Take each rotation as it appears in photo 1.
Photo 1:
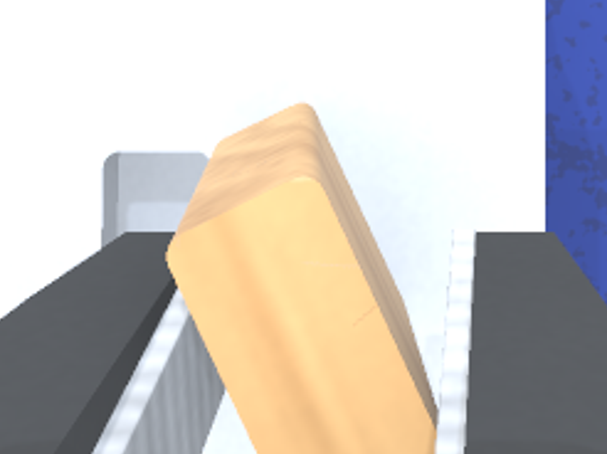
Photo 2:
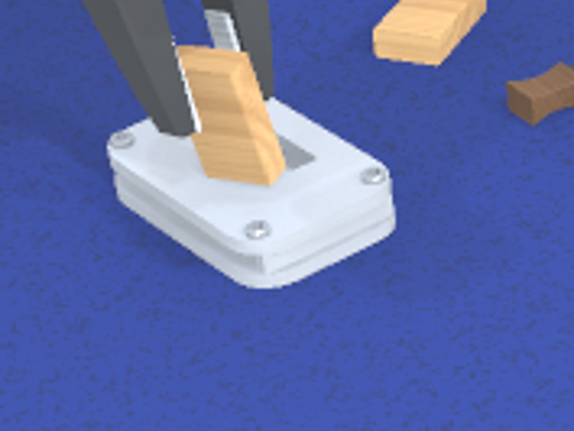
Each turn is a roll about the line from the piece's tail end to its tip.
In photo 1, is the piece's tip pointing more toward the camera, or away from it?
away

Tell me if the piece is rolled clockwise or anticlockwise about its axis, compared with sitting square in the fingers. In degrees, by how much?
25.0° anticlockwise
